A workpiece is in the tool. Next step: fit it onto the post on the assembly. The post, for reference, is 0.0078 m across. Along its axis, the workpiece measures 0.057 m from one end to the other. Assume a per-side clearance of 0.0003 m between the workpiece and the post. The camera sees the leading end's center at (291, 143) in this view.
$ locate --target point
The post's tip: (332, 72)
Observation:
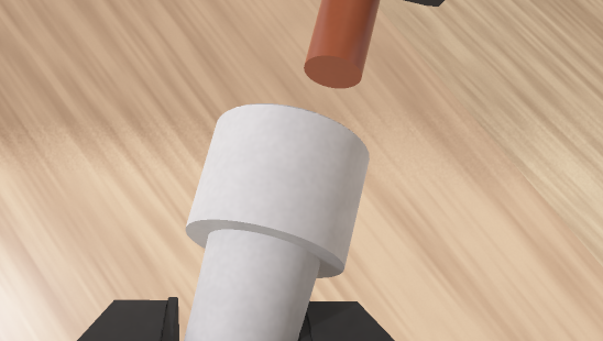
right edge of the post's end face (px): (361, 79)
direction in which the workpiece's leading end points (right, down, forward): [0.26, -0.94, 0.24]
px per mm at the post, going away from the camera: 4.1
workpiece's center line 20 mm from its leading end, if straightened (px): (251, 297)
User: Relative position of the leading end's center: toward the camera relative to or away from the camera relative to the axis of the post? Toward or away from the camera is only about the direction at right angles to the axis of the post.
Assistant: toward
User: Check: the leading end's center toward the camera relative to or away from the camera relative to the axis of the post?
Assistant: toward
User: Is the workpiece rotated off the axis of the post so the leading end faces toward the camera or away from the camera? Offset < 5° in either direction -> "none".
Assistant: none
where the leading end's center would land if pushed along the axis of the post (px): (314, 56)
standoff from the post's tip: 12.5 mm
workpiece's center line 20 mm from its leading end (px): (251, 296)
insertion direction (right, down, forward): [0.26, -0.94, 0.23]
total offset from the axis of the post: 4.1 mm
